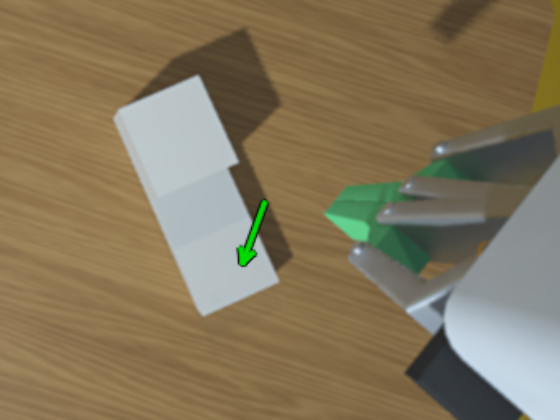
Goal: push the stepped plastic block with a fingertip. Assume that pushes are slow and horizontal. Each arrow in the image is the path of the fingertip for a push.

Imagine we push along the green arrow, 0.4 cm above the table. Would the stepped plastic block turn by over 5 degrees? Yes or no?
Yes
